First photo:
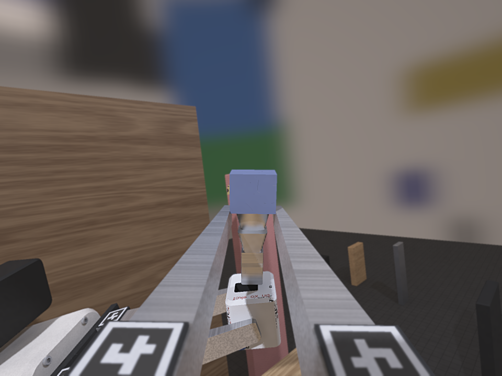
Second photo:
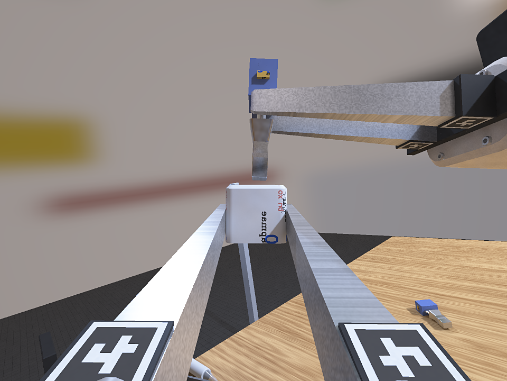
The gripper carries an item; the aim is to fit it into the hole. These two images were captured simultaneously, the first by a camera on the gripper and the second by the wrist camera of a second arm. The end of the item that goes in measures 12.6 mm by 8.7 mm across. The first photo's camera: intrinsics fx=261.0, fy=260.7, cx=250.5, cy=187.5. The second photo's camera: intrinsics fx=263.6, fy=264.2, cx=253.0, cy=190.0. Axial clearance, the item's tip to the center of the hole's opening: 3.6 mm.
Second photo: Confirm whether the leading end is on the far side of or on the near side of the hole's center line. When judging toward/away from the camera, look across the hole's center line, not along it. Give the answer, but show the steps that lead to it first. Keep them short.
The second photo: leading end at [259, 179], hole at [259, 185]
The first photo: leading end at [251, 280], hole at [246, 286]
Let g be the gap along the axis, d the offset away from the second photo's camera, and s the offset to the right in the second photo
s ≈ 0.0 mm
In the second photo it looks 3.6 mm out along the axis: 1.0 g - 0.01 d = 3.6
In the first photo it looks 3.8 mm across the axis (right is positive): 0.99 d - 0.11 s = 3.8
Solving: g = 3.6 mm, d = 3.8 mm
=> far side
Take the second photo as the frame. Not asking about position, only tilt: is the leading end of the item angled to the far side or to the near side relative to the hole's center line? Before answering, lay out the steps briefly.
Leading end at [259, 179]
50 mm back along its center line: [262, 96]
If it were straight, that would be at [259, 91]
The difference has a component of 3.6 px to the far side
At about 0.61 px/mm, that's 3.6 / 0.61 = 5.9 mm
Its back end leans asin(5.9 / 50) = 7° that way, so its leading end points to the near side
=> near side
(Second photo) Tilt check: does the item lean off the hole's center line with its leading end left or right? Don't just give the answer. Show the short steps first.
Leading end at [259, 179]
50 mm back along its center line: [262, 96]
If it were straight, that would be at [259, 91]
The difference has a component of 2.8 px right
At about 1.71 px/mm, that's 2.8 / 1.71 = 1.6 mm
Its back end leans asin(1.6 / 50) = 2° that way, so its leading end points left
=> left
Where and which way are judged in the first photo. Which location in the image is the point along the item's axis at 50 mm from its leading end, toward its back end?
[252, 200]
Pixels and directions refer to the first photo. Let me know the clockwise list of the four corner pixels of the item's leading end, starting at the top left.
[242, 276], [261, 277], [262, 284], [241, 284]
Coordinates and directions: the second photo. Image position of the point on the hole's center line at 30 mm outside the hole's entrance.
[259, 131]
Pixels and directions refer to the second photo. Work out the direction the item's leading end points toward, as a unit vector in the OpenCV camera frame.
[-0.04, 0.99, -0.11]
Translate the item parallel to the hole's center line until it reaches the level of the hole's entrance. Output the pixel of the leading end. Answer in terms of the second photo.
[259, 185]
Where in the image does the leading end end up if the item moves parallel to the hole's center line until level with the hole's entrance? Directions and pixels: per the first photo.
[252, 286]
